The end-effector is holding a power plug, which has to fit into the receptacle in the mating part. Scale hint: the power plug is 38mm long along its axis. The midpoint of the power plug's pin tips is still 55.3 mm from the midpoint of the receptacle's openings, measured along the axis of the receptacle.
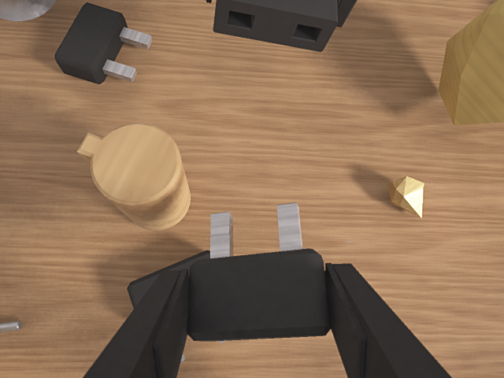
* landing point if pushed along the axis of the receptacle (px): (261, 68)

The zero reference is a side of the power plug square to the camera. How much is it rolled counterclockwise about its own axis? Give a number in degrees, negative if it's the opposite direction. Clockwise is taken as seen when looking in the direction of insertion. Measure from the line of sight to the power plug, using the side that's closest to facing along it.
+14
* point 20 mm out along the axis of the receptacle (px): (271, 79)

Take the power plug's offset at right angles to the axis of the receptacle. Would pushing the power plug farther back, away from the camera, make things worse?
Yes

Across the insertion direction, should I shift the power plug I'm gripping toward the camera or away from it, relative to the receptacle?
I should shift it toward the camera.
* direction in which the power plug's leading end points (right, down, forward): [-0.03, -0.91, 0.42]
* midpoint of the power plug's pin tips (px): (254, 209)

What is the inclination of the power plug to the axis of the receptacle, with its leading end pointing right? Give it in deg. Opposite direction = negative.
-5

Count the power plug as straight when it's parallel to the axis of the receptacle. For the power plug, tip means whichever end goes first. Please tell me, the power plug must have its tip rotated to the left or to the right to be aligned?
To the right.

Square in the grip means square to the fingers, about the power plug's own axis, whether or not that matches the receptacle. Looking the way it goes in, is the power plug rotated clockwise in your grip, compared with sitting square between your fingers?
No

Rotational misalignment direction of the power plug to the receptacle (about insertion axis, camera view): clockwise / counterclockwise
counterclockwise
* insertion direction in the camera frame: [0.05, -0.94, 0.33]
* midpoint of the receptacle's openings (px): (273, 27)

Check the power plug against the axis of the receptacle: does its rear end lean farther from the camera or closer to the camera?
closer

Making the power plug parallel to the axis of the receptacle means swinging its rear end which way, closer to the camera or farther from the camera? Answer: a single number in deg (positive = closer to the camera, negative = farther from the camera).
-5
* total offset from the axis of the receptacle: 2.0 cm
